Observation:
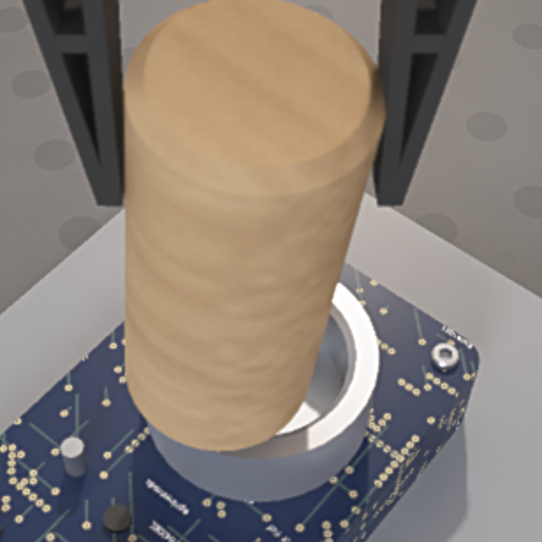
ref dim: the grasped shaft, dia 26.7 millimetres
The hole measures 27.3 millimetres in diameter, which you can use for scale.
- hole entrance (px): (258, 351)
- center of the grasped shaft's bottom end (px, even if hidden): (217, 371)
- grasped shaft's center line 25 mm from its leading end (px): (230, 278)
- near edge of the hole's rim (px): (260, 431)
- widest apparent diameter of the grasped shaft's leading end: 156 px
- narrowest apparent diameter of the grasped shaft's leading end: 137 px
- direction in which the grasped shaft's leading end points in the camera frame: [-0.09, 0.55, 0.83]
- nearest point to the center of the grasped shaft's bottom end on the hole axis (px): (258, 339)
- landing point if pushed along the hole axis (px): (218, 383)
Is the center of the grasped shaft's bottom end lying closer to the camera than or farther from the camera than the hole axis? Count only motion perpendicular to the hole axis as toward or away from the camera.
closer
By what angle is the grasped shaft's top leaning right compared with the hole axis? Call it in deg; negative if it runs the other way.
5
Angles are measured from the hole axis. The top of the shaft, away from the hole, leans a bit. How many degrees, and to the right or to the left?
5° to the right
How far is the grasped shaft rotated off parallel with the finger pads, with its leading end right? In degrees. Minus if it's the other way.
-5
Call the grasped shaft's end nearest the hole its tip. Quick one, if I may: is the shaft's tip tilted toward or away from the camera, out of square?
Away
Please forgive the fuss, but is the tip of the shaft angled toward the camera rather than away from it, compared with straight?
No
